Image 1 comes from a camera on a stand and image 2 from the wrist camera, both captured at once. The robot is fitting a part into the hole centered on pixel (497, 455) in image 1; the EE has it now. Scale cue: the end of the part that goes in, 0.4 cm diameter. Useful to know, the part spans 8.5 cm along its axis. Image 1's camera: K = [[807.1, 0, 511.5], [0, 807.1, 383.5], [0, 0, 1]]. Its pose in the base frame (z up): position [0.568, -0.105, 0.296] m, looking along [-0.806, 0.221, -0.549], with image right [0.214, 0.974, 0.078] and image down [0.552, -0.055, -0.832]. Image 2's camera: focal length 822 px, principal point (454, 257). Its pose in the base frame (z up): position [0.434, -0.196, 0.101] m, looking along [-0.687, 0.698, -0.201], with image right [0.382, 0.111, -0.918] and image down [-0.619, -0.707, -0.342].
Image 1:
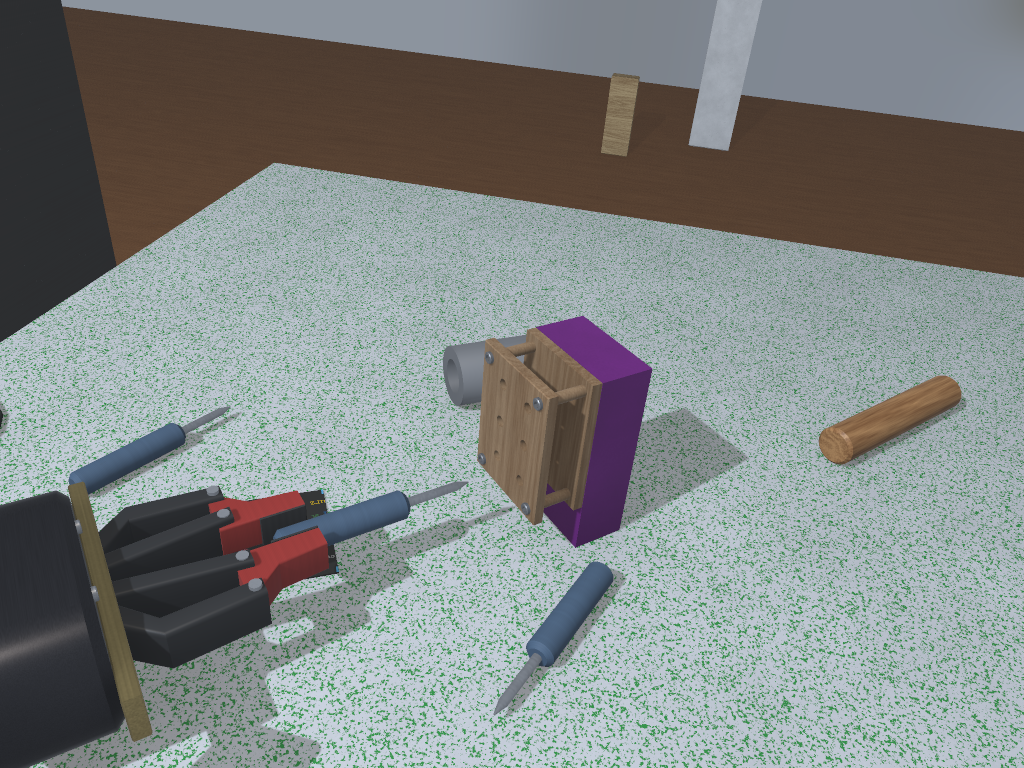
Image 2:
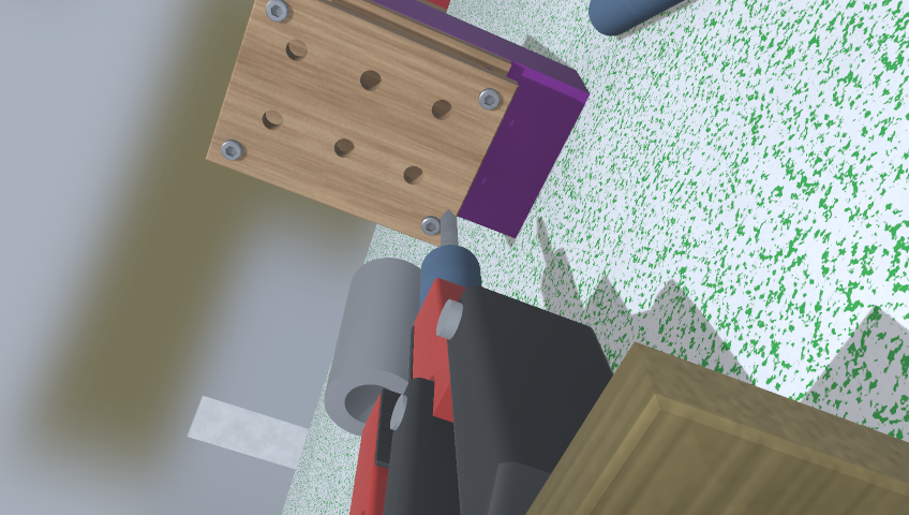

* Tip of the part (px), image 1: (468, 482)
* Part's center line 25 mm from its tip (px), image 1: (416, 499)
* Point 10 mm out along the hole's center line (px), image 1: (477, 462)
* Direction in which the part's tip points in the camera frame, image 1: [0.84, -0.24, 0.49]
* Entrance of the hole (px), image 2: (413, 175)
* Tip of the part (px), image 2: (448, 210)
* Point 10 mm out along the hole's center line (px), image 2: (412, 190)
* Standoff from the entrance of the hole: 14.1 mm
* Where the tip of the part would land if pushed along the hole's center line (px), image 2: (447, 187)
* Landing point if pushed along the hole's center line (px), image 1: (496, 472)
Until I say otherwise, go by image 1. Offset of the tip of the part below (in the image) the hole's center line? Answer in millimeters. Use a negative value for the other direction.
6.9
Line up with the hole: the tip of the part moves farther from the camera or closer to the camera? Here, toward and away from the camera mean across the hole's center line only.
Closer
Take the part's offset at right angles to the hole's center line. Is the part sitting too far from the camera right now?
Yes
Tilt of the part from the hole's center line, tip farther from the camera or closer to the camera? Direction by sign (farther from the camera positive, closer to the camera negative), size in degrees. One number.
1
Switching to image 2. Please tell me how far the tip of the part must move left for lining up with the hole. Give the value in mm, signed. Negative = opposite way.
8.8
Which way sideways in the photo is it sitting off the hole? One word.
right
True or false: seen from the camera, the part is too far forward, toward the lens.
False
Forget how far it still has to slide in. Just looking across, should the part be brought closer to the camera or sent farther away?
closer
